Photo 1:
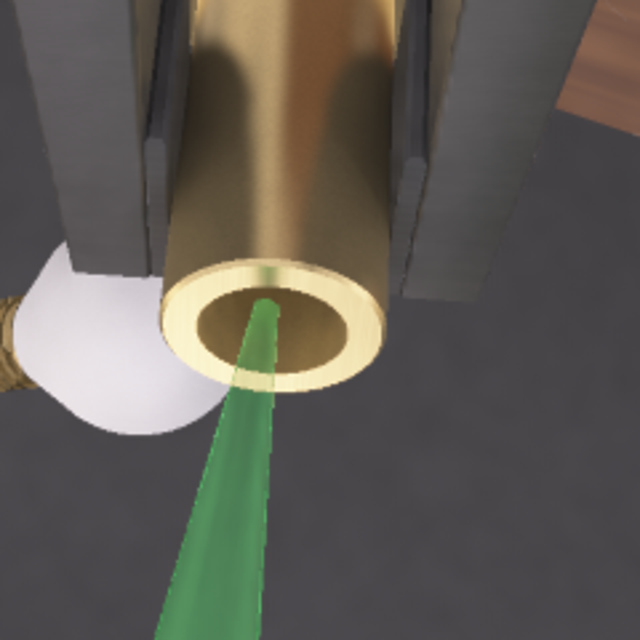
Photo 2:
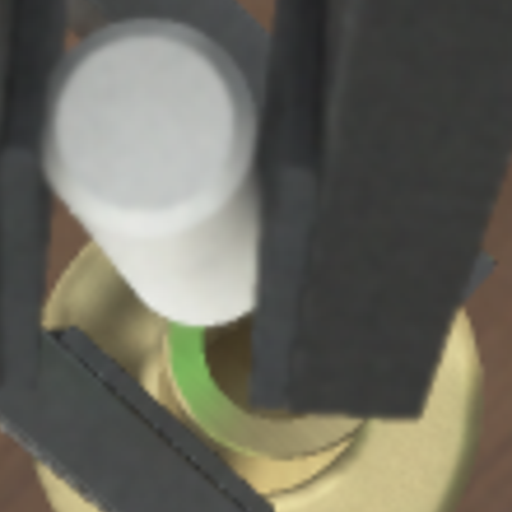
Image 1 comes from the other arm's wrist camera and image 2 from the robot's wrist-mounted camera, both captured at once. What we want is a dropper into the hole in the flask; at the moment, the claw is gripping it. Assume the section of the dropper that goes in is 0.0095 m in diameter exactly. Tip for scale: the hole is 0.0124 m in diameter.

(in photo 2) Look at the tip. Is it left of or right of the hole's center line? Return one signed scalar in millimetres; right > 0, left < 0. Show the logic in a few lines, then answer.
Tip at (227, 302), hole at (281, 342)
Gap along the axis ≈ 1.2 mm
Pushed straight in, it lands at (227, 304)
Its miss has a component of 53.7 px left
Scale that way ≈ 12.65 px/mm
Offset = 53.7 / 12.65 = 4.2 mm
Answer: -4.2

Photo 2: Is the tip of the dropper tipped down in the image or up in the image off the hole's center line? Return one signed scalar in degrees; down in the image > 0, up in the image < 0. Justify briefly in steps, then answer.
Tip at (227, 302)
50 mm back along its center line: (197, 237)
If it were straight, that would be at (255, 206)
The difference has a component of 30.7 px down in the image
At about 15.86 px/mm, that's 30.7 / 15.86 = 1.9 mm
Its back end leans asin(1.9 / 50) = 2° that way, so its tip points up in the image
Answer: -2

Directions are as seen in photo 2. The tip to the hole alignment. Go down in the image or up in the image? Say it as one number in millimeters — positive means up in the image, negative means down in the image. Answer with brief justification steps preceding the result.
Tip at (227, 302), hole at (281, 342)
Gap along the axis ≈ 1.2 mm
Pushed straight in, it lands at (227, 304)
Its miss has a component of 37.8 px up in the image
Scale that way ≈ 12.57 px/mm
Offset = 37.8 / 12.57 = 3.0 mm
Answer: -3.0
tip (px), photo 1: (266, 306)
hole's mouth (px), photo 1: (272, 331)
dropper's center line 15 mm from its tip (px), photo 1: (237, 468)
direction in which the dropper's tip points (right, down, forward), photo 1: [0.13, -0.75, 0.64]
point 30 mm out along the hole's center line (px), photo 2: (303, 295)
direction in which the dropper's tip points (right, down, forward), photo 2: [0.07, 0.06, 1.00]
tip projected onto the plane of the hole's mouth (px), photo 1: (267, 294)
